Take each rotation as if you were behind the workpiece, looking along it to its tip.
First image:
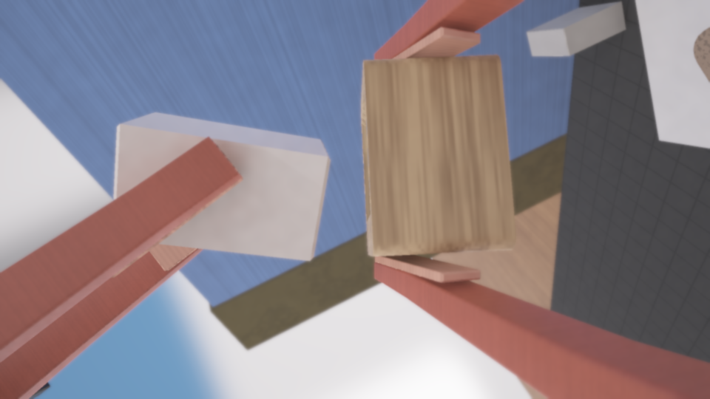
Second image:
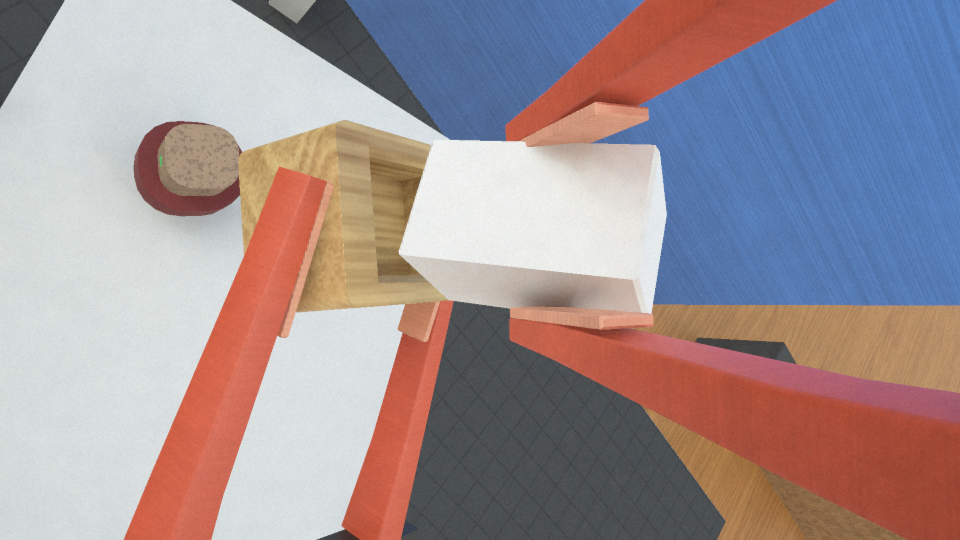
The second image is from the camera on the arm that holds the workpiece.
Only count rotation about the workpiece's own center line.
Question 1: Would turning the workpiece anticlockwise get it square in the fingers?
yes
